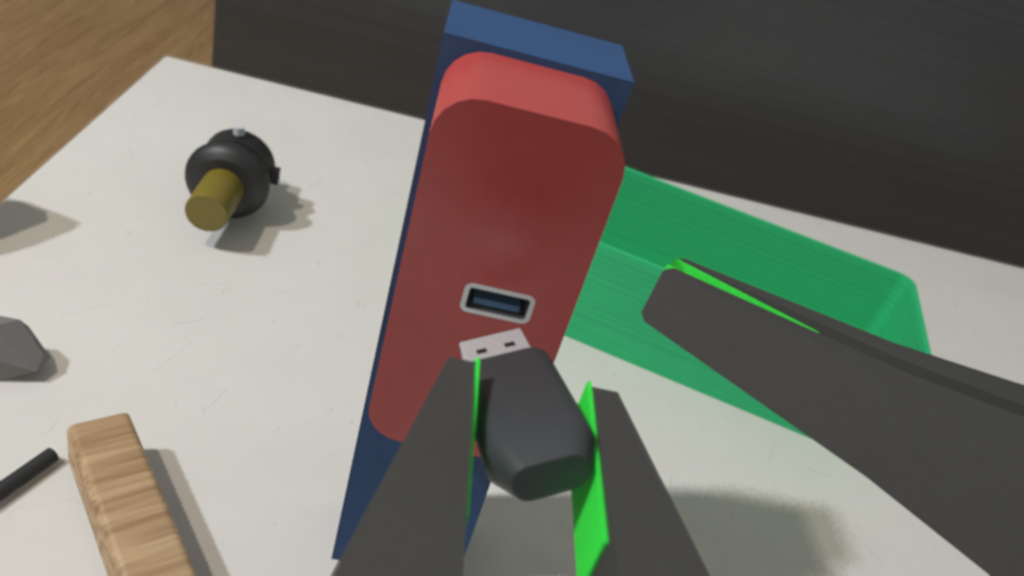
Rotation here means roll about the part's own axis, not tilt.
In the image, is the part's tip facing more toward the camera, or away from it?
away

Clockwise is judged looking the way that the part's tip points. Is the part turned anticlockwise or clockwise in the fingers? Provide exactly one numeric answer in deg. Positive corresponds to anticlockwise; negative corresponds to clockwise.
24

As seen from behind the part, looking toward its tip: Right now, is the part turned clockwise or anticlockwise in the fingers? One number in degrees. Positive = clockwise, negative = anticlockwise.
-24

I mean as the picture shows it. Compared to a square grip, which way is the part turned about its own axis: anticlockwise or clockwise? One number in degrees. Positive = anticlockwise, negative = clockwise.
24

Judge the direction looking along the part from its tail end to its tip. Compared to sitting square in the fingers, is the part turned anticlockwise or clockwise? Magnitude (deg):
anticlockwise, 24°
